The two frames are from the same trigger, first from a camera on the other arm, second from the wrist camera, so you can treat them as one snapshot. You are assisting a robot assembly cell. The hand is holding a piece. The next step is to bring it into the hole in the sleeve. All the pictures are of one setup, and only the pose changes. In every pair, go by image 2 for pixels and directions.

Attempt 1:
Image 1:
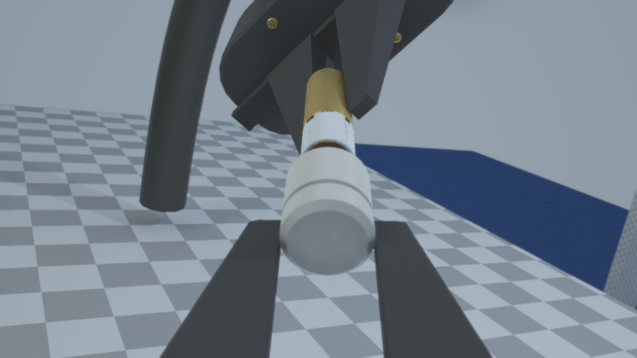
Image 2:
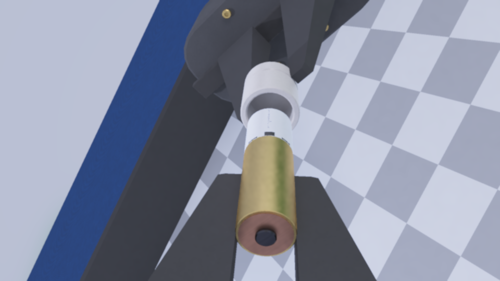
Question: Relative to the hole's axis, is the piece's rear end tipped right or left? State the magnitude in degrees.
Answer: 0°
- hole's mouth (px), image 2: [270, 114]

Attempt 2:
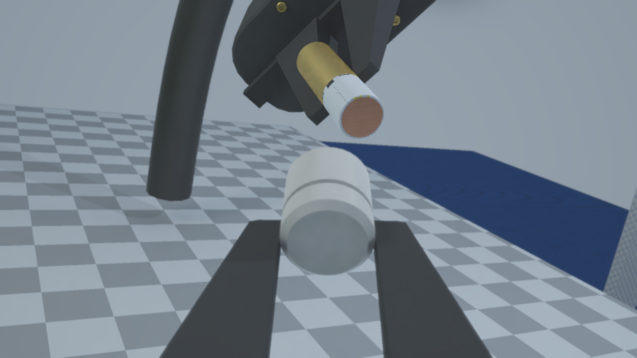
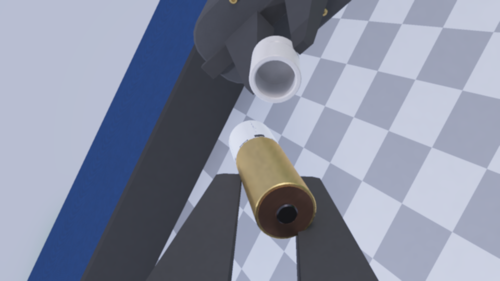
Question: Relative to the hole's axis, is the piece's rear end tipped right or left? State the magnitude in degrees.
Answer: 12° right
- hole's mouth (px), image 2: [275, 79]

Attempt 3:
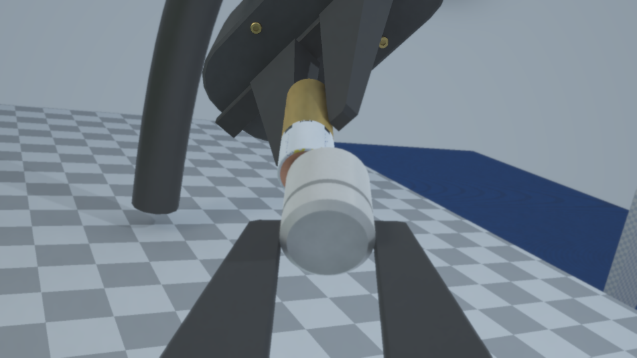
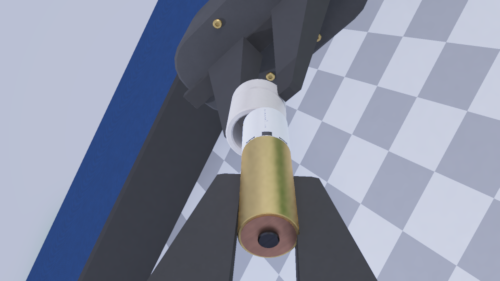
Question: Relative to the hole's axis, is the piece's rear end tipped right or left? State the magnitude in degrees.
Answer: 2° right
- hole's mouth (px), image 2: [256, 134]

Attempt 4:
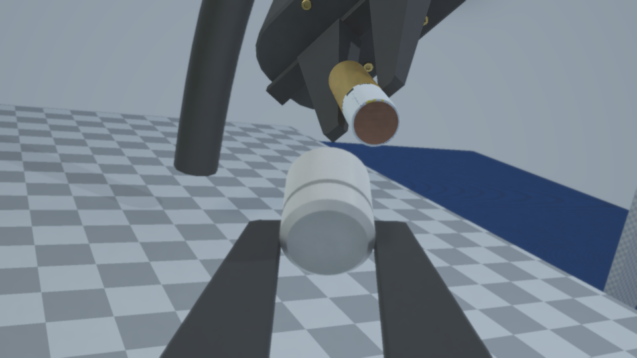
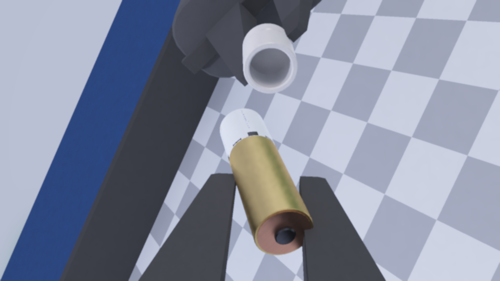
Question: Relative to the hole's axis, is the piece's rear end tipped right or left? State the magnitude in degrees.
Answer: 11° right
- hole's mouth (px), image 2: [270, 68]

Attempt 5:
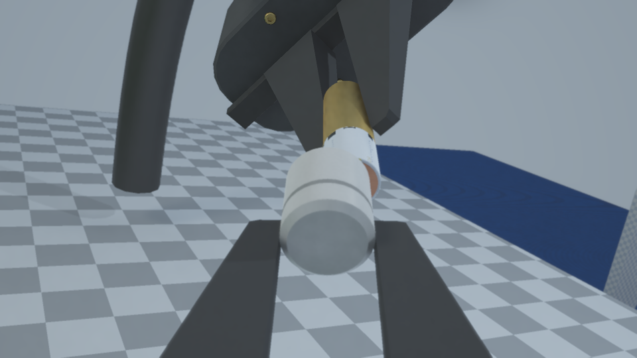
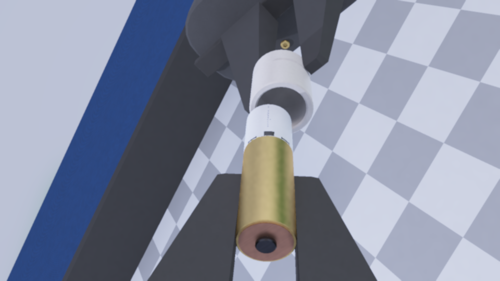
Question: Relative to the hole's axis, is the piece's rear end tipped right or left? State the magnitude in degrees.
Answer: 0°
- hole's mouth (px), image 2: [281, 109]

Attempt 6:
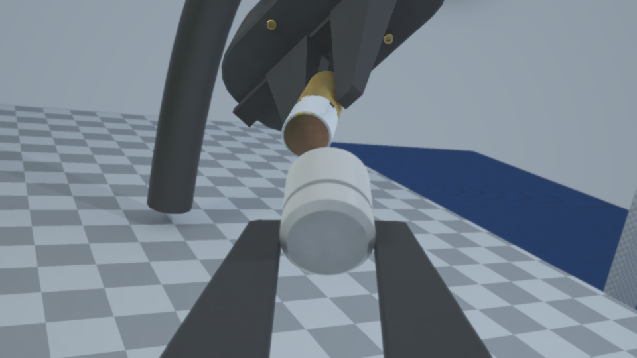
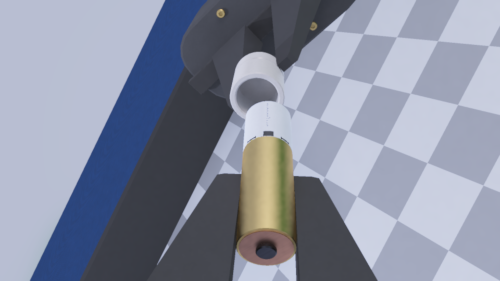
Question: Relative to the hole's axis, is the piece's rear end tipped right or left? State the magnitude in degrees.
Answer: 1° right
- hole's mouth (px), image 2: [257, 98]
